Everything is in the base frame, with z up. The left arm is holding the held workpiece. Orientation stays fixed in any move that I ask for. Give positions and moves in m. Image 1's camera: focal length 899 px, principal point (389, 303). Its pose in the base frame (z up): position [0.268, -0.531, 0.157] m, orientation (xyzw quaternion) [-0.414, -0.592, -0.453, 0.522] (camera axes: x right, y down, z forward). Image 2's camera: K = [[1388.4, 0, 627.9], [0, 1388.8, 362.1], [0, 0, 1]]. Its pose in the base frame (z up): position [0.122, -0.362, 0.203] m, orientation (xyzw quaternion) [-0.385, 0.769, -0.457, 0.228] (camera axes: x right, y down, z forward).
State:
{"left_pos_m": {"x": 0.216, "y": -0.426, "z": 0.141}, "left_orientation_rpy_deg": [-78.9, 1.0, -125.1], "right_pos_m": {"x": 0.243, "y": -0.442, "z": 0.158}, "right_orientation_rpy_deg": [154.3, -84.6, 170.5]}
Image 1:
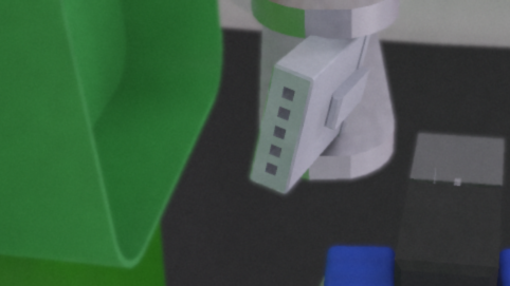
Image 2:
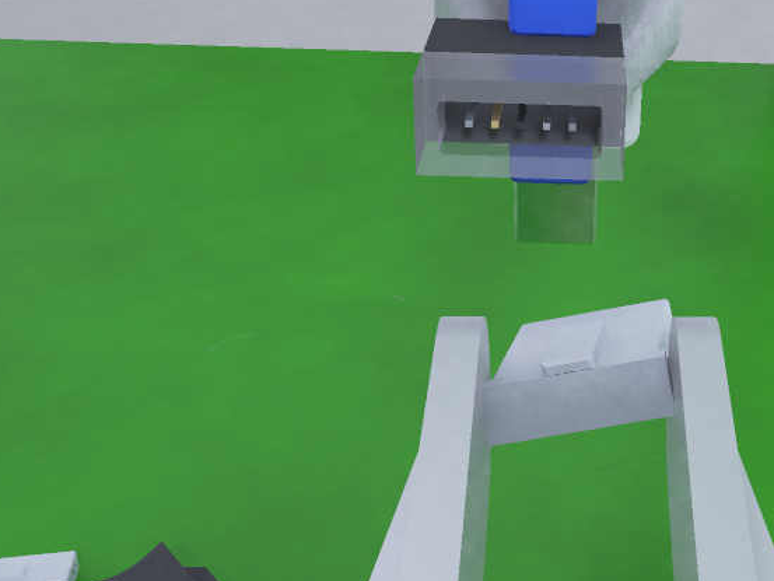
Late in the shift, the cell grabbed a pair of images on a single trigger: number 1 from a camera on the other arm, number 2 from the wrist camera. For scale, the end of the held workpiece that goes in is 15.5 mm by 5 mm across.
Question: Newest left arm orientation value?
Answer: [-78.9, 1.0, -125.1]
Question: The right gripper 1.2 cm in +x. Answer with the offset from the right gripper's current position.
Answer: {"x": 0.012, "y": 0.000, "z": 0.000}
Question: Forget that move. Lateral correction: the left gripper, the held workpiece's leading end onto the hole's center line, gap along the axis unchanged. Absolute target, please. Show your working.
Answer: Now at {"x": 0.216, "y": -0.426, "z": 0.141}
Move by {"x": 0.005, "y": 0.006, "z": 0.021}
x: 0.216 + 0.005 = 0.221
y: -0.426 + 0.006 = -0.420
z: 0.141 + 0.021 = 0.162
Answer: {"x": 0.221, "y": -0.420, "z": 0.162}
